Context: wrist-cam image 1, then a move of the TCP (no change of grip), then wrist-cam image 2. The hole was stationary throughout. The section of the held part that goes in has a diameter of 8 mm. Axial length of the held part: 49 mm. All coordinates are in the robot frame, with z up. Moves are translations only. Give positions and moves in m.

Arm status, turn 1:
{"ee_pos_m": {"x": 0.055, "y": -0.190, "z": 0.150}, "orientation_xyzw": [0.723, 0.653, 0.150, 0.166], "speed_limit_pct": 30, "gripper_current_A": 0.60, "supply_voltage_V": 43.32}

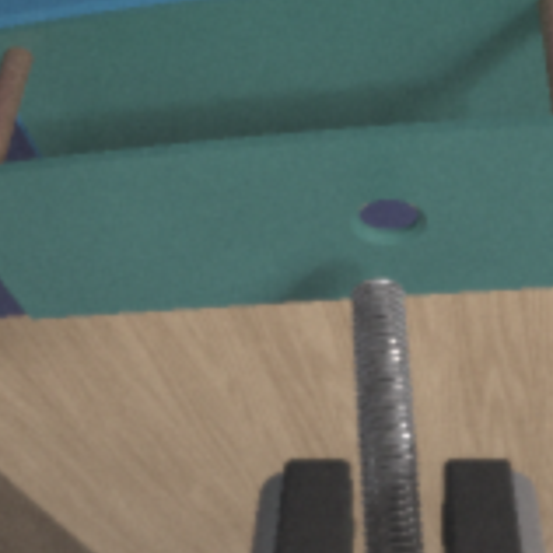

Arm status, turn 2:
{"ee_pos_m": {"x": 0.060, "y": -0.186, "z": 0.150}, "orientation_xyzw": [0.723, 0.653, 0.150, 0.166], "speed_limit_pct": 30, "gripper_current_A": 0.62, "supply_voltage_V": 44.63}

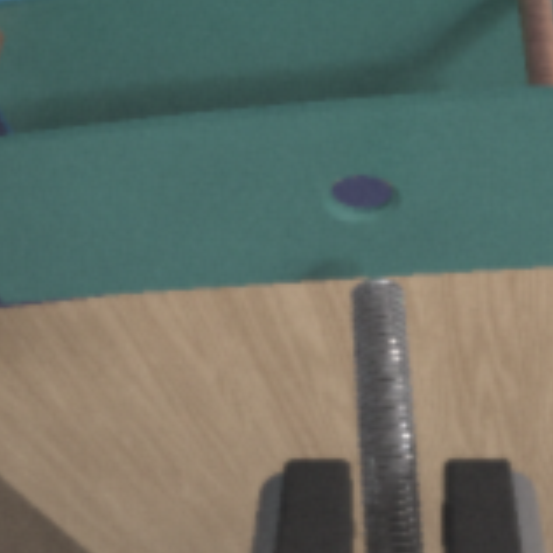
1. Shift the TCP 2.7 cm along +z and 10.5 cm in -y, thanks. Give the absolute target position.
{"x": 0.060, "y": -0.291, "z": 0.177}
